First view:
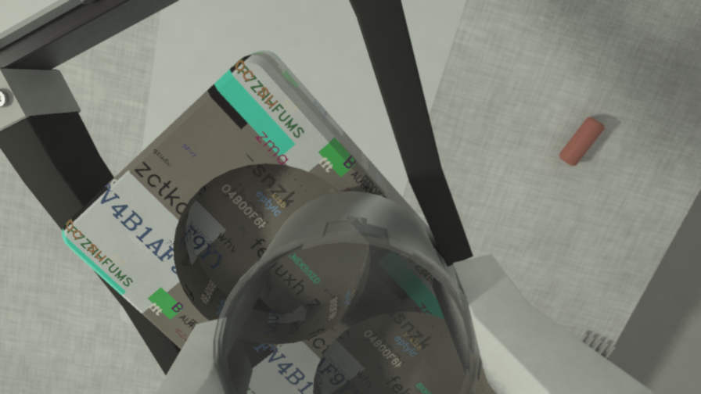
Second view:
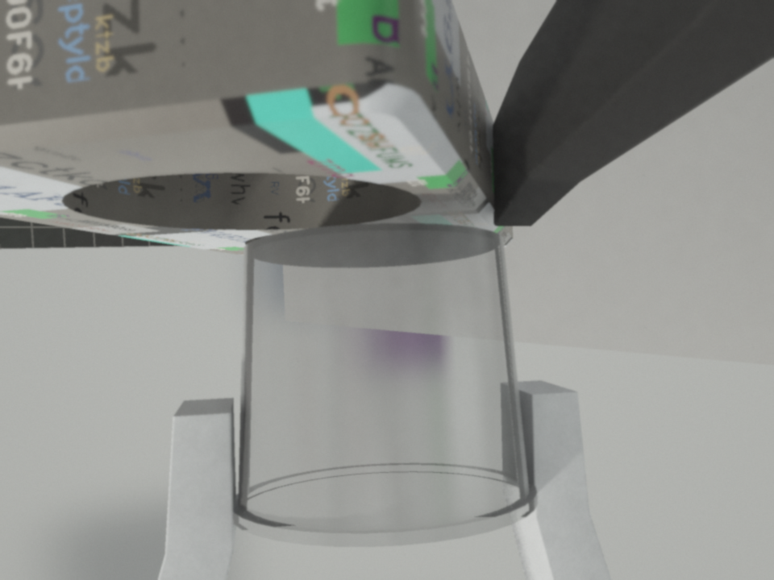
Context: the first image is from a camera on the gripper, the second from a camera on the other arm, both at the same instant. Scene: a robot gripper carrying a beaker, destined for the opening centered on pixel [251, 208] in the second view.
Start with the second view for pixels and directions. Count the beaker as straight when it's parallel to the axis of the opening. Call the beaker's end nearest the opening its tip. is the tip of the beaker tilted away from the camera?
yes

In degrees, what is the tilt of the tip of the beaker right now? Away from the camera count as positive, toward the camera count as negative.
+3°

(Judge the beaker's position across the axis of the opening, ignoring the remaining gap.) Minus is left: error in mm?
23.2 mm

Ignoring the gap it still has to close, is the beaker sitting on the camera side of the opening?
No

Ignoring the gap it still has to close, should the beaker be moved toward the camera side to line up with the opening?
Yes
